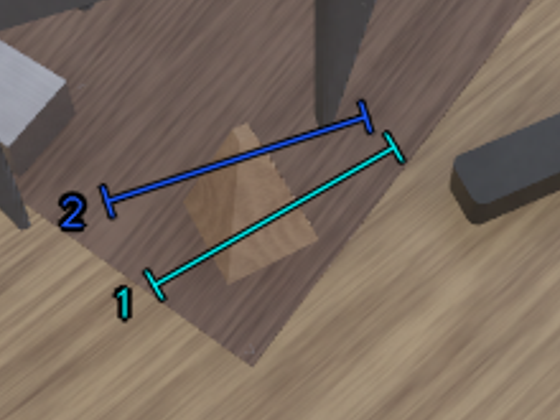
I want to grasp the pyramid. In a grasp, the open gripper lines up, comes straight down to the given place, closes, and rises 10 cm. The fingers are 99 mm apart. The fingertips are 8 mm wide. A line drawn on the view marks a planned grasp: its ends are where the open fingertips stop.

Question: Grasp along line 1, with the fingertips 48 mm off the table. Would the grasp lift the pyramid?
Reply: No
